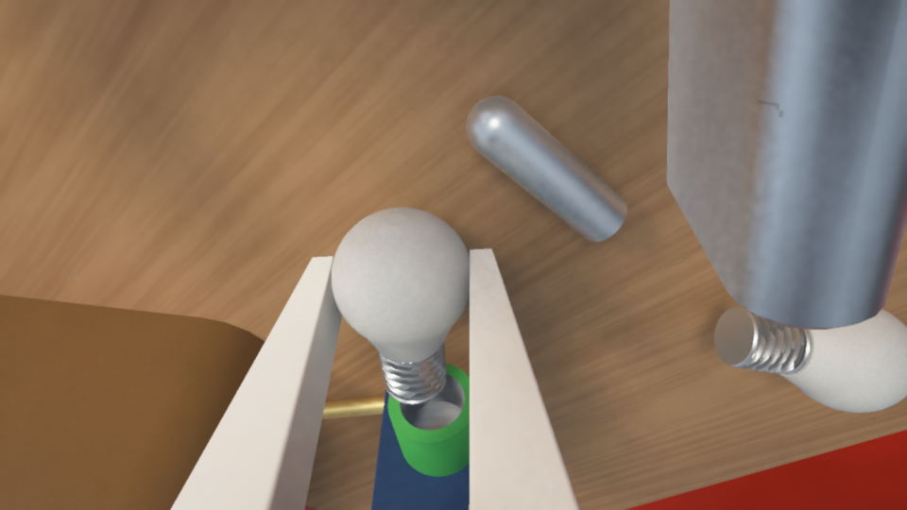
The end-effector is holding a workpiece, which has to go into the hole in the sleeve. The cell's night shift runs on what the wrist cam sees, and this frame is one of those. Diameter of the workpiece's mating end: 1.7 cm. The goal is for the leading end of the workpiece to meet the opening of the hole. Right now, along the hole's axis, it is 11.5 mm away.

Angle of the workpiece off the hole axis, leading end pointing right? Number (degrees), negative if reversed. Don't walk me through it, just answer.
-5
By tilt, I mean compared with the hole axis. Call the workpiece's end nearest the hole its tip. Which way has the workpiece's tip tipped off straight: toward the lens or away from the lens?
Toward the lens, by 5°.
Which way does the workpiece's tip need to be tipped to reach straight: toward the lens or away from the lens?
Away from the lens, by 5°.
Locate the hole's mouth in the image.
(432, 399)
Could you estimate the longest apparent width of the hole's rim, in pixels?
66
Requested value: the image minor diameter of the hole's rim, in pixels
57
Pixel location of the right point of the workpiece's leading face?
(443, 373)
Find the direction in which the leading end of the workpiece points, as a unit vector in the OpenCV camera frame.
[0.03, 0.79, 0.62]
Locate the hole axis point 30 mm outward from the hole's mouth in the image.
(417, 335)
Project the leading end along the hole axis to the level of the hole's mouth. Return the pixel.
(421, 402)
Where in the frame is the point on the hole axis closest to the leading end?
(426, 377)
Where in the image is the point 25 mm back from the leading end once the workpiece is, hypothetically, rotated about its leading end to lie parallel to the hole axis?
(400, 321)
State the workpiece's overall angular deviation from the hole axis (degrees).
7
